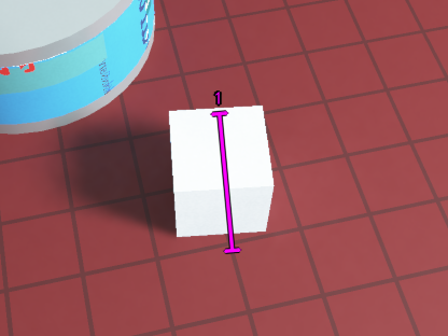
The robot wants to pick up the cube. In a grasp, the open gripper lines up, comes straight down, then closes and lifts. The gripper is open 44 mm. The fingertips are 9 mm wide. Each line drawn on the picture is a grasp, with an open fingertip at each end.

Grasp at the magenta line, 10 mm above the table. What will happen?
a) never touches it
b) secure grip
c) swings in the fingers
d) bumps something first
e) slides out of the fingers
b
